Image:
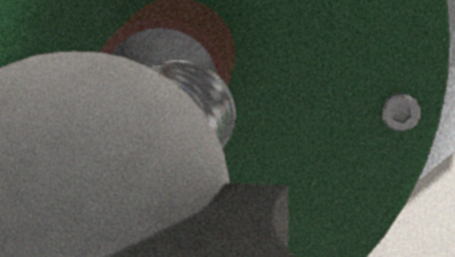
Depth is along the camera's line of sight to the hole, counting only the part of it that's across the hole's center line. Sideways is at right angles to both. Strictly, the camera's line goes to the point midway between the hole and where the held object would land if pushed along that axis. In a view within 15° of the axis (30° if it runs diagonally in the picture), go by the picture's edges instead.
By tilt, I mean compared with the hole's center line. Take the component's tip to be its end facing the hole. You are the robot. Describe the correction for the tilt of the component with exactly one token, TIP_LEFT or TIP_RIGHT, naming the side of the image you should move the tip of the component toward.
TIP_LEFT

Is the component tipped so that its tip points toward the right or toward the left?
Its tip points toward the right.

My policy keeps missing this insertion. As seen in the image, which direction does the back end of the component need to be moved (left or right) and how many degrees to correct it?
Right, 10.8 degrees

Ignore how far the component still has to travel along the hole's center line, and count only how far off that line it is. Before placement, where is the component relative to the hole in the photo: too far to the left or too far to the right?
It's too far to the right.

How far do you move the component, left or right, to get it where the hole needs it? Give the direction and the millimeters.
4.3 mm left
